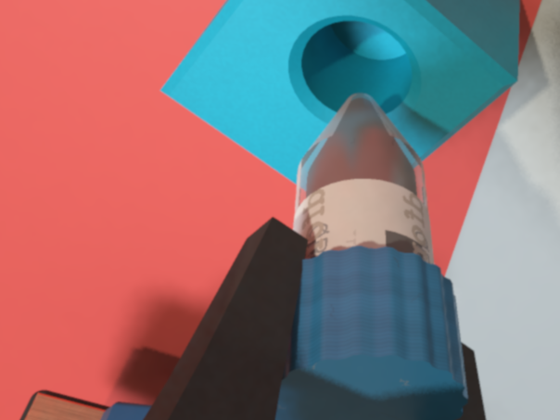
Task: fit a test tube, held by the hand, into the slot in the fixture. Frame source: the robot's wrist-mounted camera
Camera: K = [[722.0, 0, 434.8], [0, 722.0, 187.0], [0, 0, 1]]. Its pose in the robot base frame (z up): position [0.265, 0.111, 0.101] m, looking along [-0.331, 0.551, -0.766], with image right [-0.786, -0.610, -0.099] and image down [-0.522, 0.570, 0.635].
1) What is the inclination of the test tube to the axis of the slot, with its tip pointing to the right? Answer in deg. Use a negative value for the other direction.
-12
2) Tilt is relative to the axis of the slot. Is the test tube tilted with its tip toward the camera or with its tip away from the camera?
It's tilted 3° with its tip toward the camera.
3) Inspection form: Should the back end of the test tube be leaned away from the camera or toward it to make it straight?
The back end should be leaned 3° toward the camera.
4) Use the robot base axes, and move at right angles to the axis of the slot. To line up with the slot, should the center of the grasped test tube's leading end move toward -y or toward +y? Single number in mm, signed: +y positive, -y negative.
+2
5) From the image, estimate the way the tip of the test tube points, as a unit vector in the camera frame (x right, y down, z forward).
[-0.08, -0.72, 0.68]
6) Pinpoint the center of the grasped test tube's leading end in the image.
[360, 104]
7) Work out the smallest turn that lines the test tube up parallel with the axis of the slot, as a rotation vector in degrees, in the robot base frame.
[-1, 12, 0]
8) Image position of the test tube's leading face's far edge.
[356, 114]
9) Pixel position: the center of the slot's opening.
[354, 77]
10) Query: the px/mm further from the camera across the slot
4.6
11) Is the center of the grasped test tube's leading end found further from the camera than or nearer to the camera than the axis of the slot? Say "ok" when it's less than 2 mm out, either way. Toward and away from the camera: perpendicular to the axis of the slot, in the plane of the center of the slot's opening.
ok
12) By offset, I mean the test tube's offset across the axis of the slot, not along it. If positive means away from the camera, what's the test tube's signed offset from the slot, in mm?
-1 mm
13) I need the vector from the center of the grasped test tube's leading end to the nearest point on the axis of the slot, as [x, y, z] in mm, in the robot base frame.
[1.9, 2.1, 0.0]
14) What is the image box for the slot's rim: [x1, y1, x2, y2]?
[298, 26, 410, 123]
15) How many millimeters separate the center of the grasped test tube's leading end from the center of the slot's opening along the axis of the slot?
9 mm
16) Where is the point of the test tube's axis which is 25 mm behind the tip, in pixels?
[362, 214]
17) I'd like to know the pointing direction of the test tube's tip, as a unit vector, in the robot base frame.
[0.21, 0.01, -0.98]
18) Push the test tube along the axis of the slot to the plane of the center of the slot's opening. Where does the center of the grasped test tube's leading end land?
[369, 76]
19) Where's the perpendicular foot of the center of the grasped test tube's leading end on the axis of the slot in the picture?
[344, 105]
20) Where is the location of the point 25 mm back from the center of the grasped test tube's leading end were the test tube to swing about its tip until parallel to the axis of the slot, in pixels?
[329, 199]
